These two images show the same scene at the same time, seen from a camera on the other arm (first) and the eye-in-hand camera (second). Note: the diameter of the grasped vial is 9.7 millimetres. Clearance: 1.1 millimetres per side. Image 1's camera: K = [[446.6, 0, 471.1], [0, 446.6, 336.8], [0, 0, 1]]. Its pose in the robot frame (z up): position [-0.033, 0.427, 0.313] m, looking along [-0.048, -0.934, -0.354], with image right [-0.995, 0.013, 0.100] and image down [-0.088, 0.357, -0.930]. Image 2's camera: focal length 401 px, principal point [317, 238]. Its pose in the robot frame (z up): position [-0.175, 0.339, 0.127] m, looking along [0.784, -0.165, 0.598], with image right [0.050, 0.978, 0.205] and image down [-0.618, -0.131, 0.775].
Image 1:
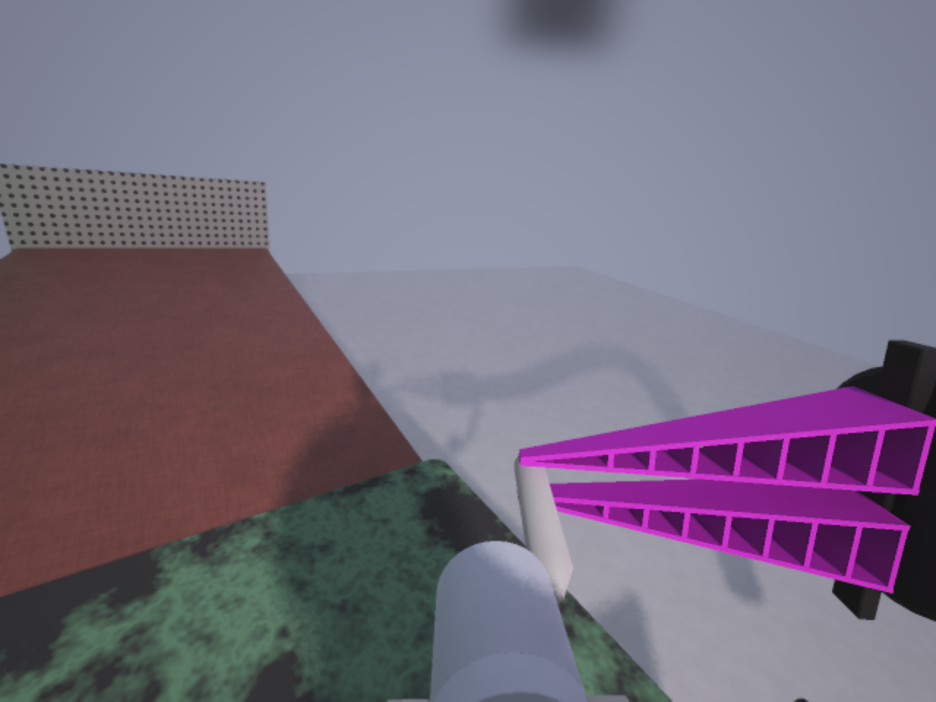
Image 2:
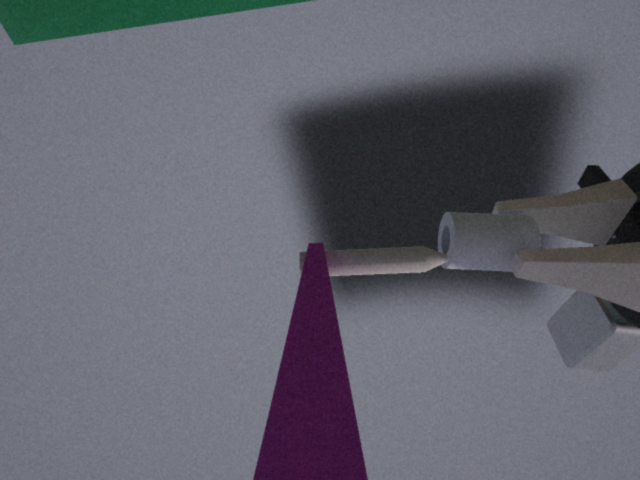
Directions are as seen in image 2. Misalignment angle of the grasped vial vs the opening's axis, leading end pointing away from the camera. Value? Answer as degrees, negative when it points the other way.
-1.0

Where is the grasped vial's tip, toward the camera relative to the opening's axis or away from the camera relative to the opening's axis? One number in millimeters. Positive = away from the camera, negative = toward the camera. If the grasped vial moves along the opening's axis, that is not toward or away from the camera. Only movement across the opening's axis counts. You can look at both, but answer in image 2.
-11.8

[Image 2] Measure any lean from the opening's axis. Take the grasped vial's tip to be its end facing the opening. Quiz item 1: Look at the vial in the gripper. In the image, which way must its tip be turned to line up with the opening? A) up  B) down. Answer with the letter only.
B

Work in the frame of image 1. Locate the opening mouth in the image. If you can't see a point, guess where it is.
[494, 594]

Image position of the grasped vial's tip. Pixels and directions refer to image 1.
[557, 598]

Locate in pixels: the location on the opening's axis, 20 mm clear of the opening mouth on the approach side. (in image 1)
[487, 535]

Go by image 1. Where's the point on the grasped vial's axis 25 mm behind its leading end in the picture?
[541, 522]

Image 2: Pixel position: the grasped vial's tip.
[447, 258]

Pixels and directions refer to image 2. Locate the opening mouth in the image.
[445, 240]

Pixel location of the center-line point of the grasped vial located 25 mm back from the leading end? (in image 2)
[380, 261]

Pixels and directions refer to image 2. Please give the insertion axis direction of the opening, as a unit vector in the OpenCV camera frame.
[1.00, 0.05, -0.03]

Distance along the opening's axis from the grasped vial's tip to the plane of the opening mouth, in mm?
2.5 mm

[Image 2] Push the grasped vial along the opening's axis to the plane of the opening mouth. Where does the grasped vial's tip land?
[454, 258]

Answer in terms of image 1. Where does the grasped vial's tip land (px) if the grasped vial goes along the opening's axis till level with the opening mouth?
[560, 607]
